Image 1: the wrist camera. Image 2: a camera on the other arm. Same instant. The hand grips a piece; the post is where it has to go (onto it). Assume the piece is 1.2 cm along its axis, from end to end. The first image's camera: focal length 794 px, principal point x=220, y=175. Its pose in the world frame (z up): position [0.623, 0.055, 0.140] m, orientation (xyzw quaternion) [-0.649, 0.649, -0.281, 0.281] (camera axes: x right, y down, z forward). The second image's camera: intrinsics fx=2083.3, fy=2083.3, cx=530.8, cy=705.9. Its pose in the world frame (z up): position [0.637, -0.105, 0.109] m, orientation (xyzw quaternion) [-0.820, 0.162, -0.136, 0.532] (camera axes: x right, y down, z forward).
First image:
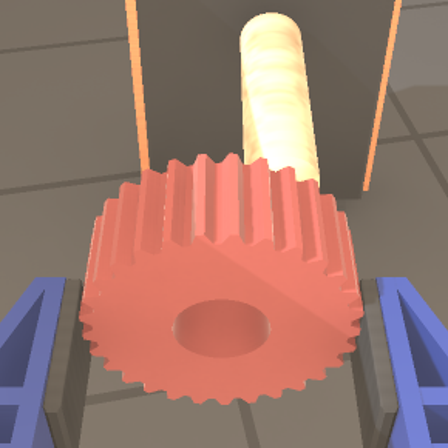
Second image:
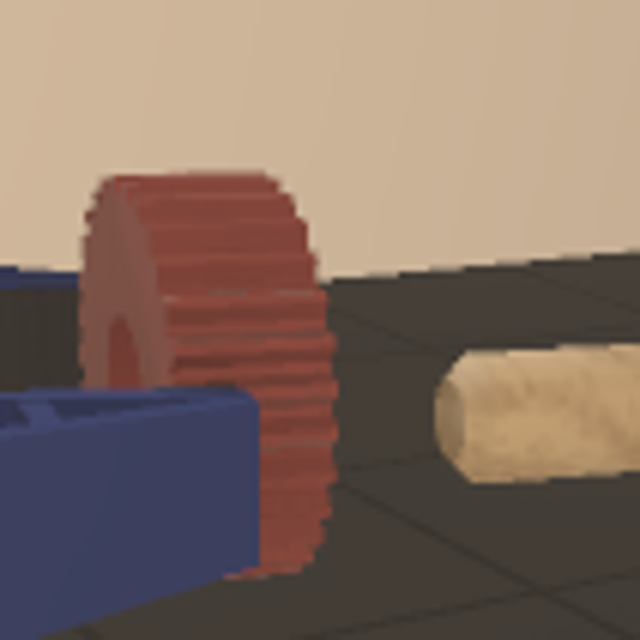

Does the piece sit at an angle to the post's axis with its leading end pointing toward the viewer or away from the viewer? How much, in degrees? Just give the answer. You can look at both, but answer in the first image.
0 deg
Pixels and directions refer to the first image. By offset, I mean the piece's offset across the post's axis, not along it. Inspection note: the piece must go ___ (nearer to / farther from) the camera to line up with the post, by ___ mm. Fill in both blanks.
Farther from, 2.8 mm
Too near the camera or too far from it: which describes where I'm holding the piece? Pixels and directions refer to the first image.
Too near the camera.
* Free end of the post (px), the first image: x=283, y=194
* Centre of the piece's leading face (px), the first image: x=221, y=249
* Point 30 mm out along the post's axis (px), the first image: x=298, y=383
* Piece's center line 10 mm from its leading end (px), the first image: x=221, y=313
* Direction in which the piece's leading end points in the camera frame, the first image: [0.00, -0.68, 0.73]
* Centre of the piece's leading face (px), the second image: x=272, y=375
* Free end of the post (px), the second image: x=449, y=421
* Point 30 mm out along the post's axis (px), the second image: x=80, y=447
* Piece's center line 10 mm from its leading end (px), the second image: x=152, y=383
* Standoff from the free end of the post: 12.2 mm
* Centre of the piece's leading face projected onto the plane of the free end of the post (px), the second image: x=412, y=367
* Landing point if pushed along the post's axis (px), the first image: x=221, y=182
